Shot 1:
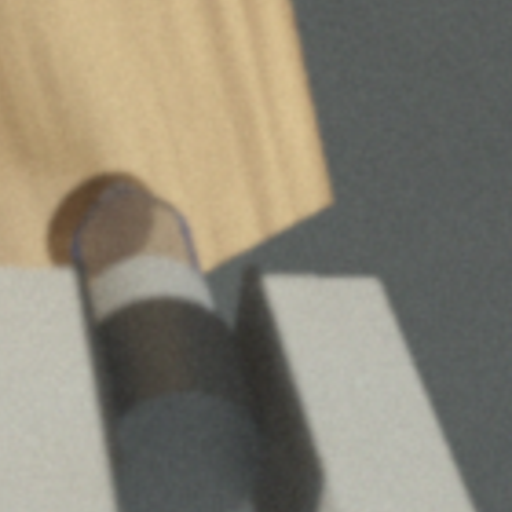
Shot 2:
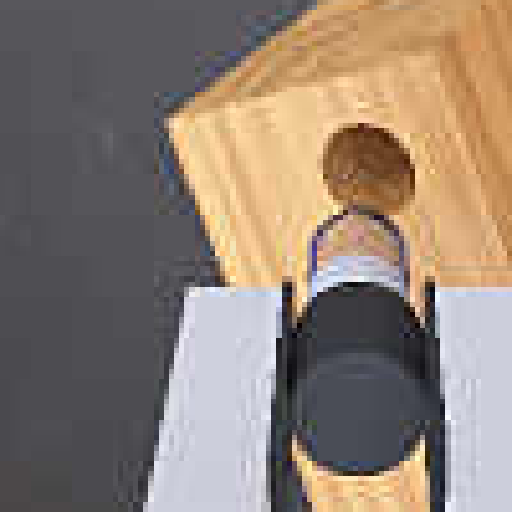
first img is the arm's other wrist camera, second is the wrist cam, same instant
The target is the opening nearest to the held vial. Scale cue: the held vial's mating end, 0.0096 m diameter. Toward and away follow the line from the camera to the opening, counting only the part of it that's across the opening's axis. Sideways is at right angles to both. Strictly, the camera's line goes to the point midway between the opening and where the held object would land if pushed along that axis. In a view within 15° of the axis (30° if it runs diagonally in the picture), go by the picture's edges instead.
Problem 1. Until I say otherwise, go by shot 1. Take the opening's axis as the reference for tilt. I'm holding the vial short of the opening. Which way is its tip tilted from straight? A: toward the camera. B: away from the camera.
B
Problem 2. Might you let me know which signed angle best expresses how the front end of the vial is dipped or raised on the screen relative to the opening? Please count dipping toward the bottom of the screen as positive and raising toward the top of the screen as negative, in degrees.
-16°
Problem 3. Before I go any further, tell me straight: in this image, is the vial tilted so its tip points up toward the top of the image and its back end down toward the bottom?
Yes
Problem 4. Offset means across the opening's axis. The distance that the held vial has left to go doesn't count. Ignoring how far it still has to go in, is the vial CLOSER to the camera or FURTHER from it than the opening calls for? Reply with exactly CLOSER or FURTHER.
CLOSER
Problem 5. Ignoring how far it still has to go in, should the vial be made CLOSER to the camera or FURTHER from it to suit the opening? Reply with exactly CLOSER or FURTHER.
FURTHER
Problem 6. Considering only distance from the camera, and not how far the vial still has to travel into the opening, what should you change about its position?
Move it farther from the camera
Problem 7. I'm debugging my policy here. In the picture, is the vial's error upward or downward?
Upward
